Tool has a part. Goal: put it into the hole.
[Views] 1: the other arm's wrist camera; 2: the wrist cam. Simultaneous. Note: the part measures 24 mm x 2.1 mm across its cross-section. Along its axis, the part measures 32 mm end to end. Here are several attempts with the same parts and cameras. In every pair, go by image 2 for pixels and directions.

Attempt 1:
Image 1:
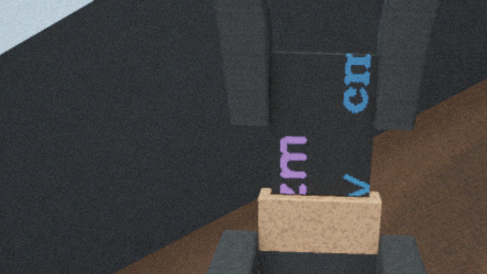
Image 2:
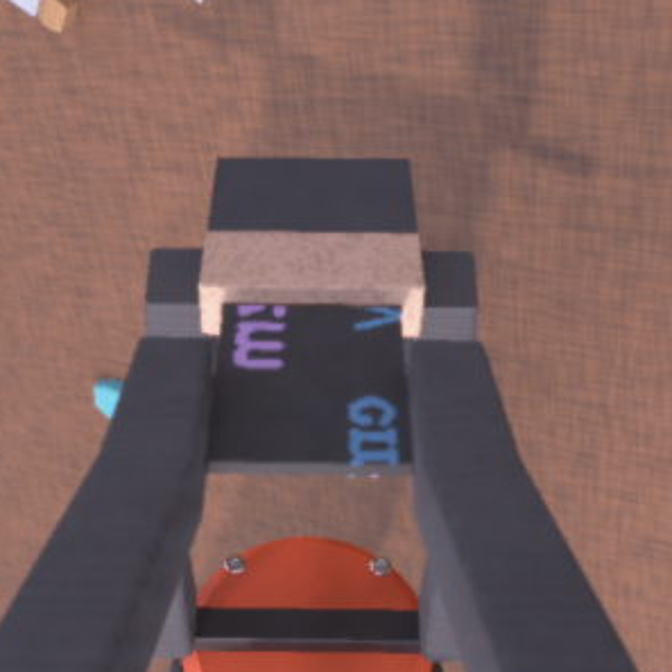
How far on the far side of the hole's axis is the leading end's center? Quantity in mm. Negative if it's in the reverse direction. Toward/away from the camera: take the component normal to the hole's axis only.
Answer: 0.0

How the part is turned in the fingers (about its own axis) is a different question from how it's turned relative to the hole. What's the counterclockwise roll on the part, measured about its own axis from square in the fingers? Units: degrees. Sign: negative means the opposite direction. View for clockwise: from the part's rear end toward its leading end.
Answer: 0

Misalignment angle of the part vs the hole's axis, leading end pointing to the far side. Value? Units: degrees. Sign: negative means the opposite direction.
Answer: 0

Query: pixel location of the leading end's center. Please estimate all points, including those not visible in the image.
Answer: [311, 312]

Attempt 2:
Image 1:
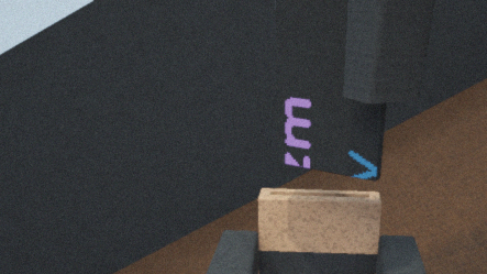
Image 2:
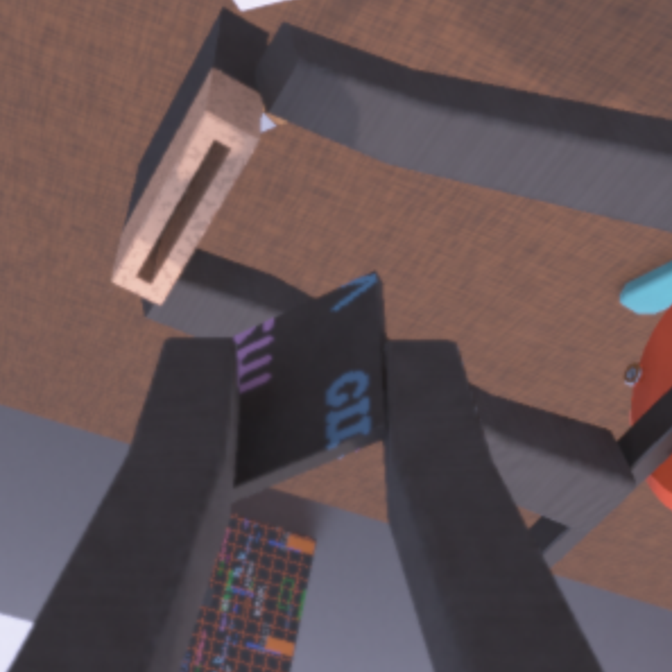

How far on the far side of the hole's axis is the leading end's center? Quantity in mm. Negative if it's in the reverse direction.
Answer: 6.2

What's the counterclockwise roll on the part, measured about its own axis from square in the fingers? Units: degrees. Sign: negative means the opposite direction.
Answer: 30

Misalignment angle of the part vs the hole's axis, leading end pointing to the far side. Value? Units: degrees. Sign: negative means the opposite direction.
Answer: 0

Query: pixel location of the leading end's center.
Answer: [299, 312]

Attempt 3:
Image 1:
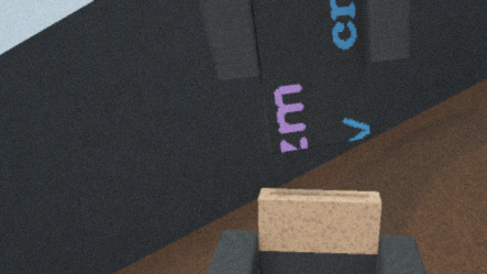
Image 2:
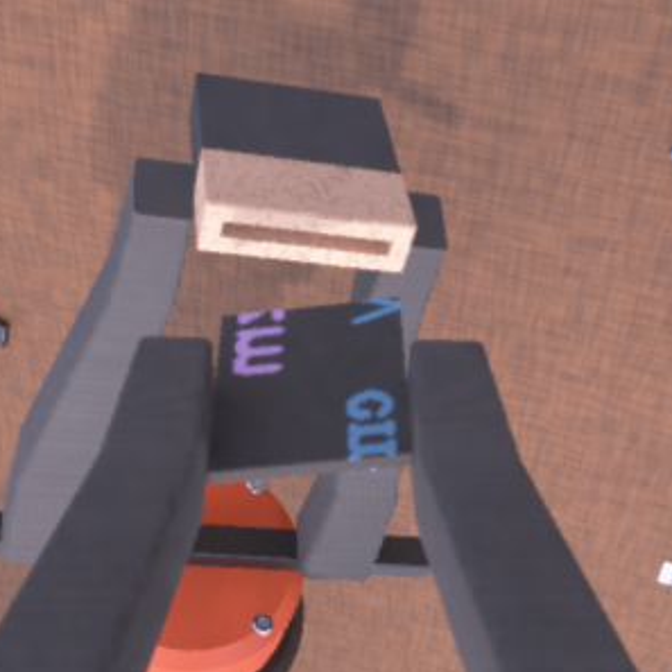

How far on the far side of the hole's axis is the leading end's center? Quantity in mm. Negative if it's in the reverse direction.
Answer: 2.7

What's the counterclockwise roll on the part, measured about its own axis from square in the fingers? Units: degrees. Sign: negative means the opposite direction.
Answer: 8

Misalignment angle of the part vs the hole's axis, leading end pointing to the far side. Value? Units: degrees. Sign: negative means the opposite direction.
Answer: 5

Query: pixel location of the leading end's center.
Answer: [311, 312]

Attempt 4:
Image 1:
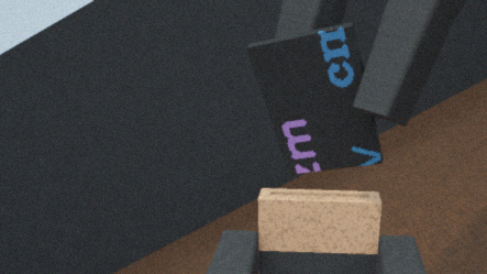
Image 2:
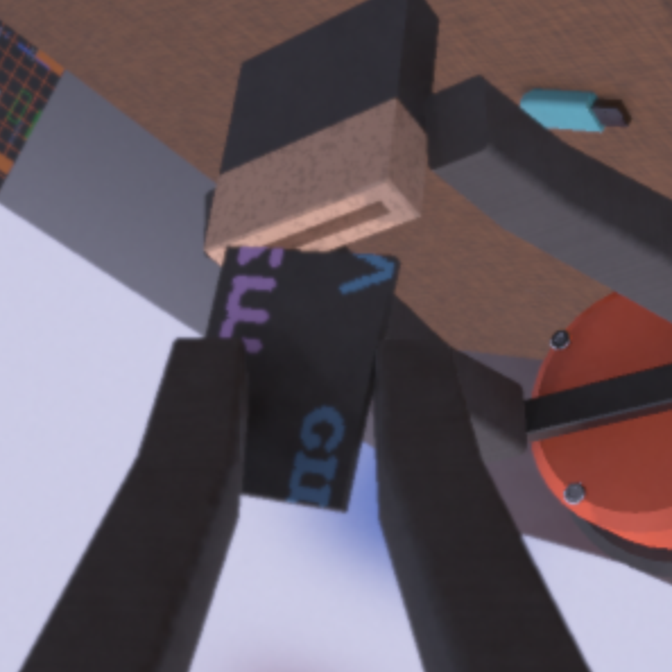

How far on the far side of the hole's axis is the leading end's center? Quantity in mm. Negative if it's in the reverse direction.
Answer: -4.4

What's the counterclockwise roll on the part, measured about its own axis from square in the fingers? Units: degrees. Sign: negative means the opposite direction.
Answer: 25

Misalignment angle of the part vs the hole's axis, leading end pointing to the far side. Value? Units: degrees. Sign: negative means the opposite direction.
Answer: -21

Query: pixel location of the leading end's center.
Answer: [311, 252]

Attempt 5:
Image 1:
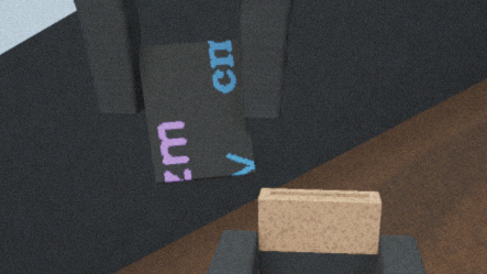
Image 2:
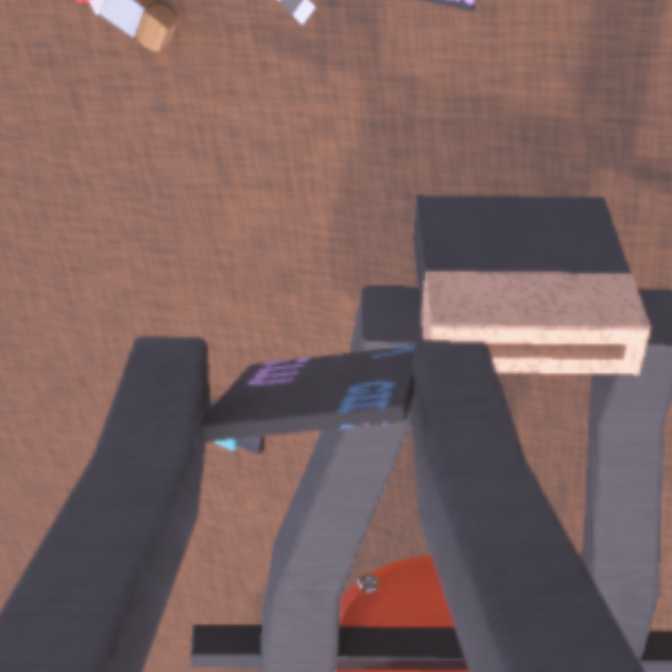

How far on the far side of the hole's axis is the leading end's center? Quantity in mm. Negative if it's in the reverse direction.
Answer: -5.0

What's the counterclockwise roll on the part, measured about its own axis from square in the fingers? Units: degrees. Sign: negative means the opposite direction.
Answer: 9

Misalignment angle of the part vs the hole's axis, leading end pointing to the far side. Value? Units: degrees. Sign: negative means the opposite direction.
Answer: 25

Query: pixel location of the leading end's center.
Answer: [336, 361]
